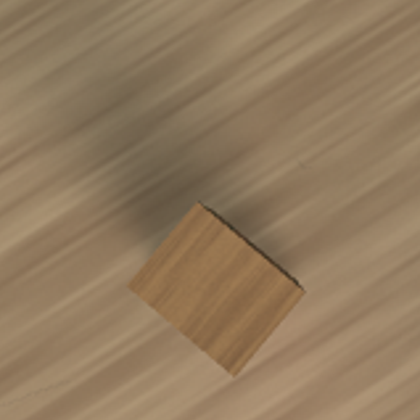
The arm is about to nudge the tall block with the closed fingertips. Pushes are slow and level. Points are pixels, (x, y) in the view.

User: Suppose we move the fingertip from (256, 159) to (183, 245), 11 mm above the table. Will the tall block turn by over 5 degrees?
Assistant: Yes
